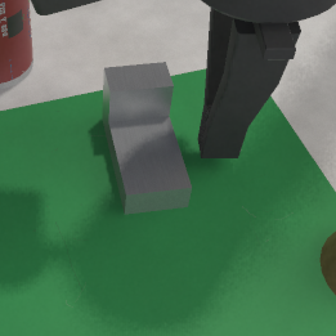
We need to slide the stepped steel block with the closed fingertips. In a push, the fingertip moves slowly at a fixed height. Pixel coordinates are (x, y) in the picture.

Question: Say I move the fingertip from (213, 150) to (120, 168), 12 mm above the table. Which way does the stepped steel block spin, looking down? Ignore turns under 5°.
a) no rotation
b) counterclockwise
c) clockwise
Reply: c
